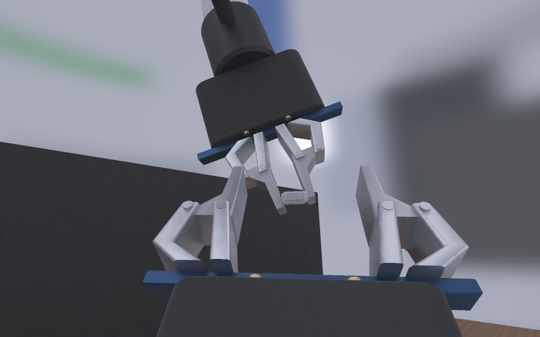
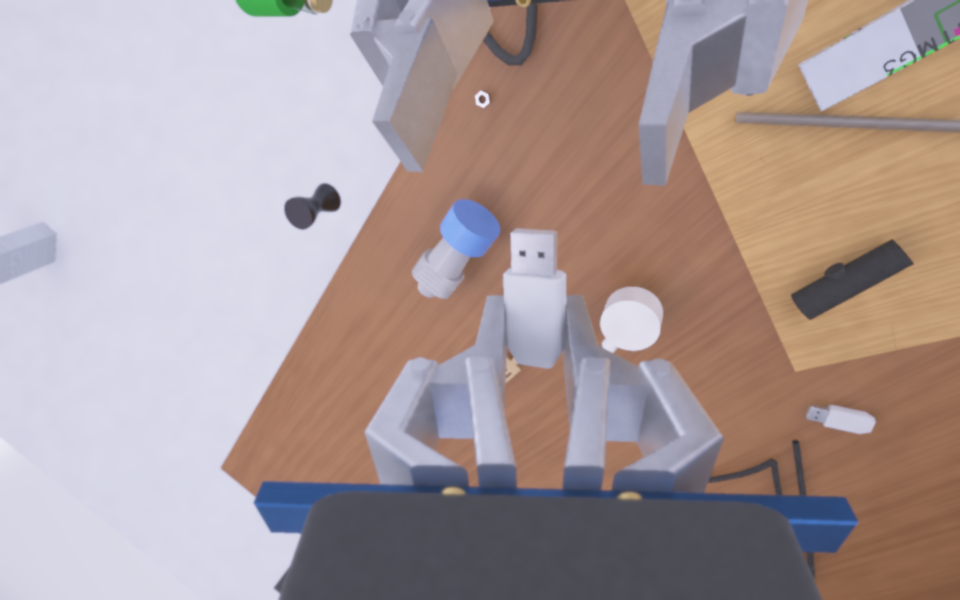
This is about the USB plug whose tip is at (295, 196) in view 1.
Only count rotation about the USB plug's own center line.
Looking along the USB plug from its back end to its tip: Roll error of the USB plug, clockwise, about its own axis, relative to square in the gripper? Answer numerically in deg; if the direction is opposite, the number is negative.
-18
